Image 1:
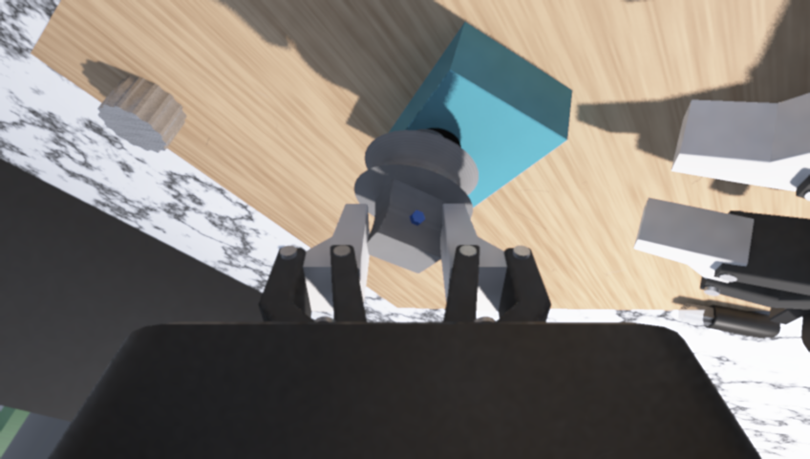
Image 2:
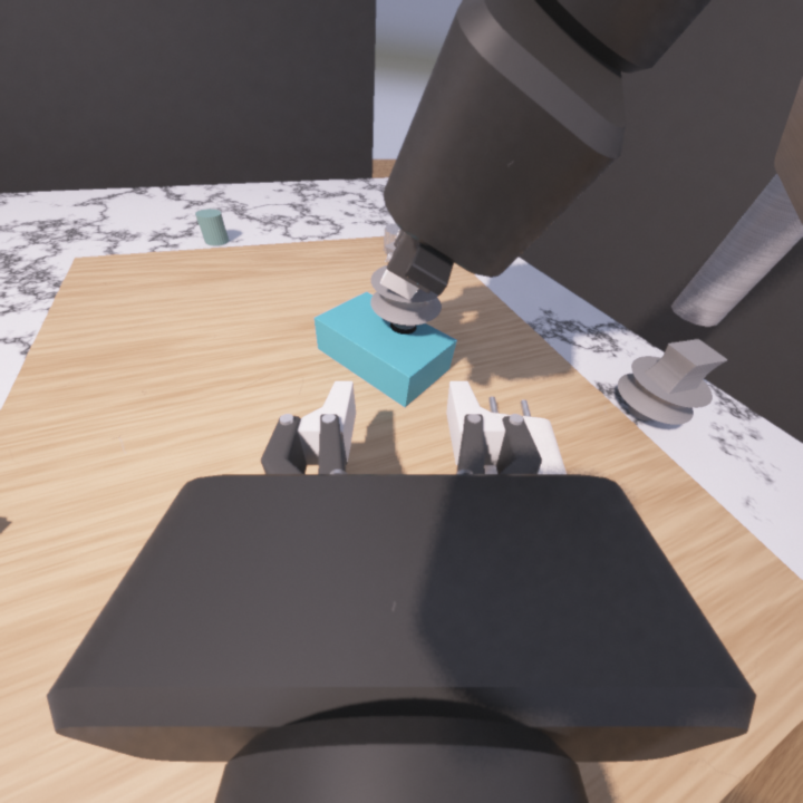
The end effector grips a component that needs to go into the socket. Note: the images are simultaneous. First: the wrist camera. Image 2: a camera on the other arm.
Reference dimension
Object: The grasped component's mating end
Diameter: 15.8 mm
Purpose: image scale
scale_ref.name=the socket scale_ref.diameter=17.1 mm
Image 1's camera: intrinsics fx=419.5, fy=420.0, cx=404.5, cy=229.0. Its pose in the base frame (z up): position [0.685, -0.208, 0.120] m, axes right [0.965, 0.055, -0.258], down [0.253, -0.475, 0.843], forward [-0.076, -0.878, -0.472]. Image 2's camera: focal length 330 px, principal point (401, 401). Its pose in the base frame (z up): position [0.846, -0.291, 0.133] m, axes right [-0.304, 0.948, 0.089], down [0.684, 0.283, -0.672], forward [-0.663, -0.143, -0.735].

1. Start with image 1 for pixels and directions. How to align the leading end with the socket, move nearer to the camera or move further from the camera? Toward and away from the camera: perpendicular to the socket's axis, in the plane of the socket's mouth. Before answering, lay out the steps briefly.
Image 1: leading end at (427, 142), socket at (439, 143)
Image 2: leading end at (404, 321), socket at (403, 326)
Let g be the gap along the axis, d the offset away from image 1's camera, and s the offset to the right in image 1
s ≈ -4.4 mm
In image 1 it looks 0.9 mm out along the axis: 0.76 g + 0.65 d + 0.01 s = 0.9
In image 2 it looks 0.5 mm across the axis (right is positive): -0.95 d - 0.32 s = 0.5
Solving: g = 0.4 mm, d = 1.0 mm
So: nearer

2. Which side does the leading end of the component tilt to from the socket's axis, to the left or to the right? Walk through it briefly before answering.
Leading end at (427, 142)
30 mm back along its center line: (411, 207)
If it were straight, that would be at (407, 206)
The difference has a component of 3.7 px to the right
At about 2.85 px/mm, that's 3.7 / 2.85 = 1.3 mm
Its back end leans asin(1.3 / 30) = 2° that way, so its leading end points to the left
So: left

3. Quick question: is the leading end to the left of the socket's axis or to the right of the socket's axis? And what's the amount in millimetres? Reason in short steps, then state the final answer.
Leading end at (427, 142), socket at (439, 143)
Gap along the axis ≈ 0.4 mm
Pushed straight in, it lands at (427, 142)
Its miss has a component of 11.3 px to the left
Scale that way ≈ 2.6 px/mm
Offset = 11.3 / 2.6 = 4.3 mm
So: left, 4.3 mm
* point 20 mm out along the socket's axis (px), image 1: (427, 185)
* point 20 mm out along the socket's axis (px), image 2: (406, 297)
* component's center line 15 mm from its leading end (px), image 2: (406, 301)
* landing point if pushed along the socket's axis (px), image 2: (404, 322)
